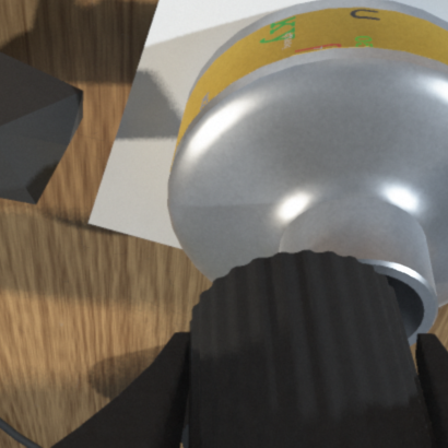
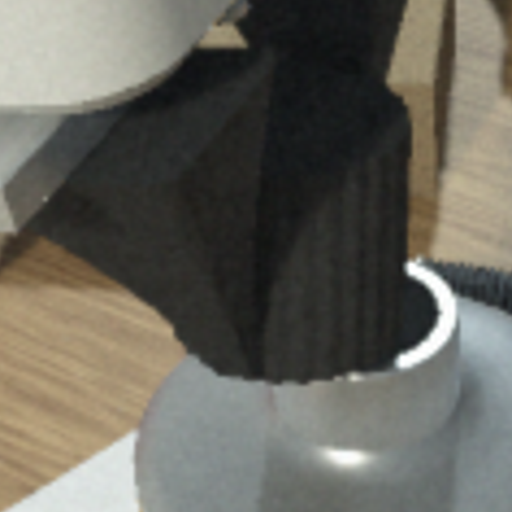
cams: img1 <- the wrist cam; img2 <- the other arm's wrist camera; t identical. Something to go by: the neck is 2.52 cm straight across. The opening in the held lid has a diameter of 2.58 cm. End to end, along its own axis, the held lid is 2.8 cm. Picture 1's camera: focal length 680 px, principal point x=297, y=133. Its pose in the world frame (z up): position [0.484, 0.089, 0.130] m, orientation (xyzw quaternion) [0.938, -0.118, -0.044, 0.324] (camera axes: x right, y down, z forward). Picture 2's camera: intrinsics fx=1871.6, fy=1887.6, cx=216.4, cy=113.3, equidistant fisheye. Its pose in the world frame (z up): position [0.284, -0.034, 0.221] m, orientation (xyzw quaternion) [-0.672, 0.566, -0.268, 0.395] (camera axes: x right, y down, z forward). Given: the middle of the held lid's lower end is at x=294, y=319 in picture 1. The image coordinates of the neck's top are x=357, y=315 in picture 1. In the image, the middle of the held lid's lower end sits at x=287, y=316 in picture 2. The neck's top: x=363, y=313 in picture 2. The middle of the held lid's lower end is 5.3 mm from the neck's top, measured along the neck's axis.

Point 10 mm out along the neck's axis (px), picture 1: x=362, y=372
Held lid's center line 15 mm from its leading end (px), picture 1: x=307, y=418
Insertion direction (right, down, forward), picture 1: [0.01, -0.62, 0.79]
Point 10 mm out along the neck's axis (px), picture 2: x=360, y=252
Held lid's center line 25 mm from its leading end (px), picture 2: x=287, y=141
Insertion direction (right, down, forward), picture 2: [0.09, 0.83, 0.54]
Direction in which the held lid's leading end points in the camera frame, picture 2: [0.02, 0.89, 0.46]
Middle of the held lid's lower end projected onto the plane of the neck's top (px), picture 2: x=290, y=348
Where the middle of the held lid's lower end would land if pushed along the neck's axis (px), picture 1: x=294, y=290
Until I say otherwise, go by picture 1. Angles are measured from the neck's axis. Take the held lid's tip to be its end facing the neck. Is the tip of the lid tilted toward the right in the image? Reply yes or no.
no
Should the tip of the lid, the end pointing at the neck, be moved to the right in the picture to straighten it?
Yes
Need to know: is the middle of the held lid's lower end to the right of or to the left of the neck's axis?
Left
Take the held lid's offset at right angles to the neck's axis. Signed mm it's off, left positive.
9.5 mm
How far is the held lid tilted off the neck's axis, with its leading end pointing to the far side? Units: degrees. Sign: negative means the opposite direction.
-1
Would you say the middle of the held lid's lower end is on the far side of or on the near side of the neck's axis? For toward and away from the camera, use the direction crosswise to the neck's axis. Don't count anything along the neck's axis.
Near side
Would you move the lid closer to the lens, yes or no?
No
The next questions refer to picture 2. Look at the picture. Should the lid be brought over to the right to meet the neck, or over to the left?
right
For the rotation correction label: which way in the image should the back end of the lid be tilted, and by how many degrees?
Left, 4°
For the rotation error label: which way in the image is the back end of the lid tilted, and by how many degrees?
Right, 4°
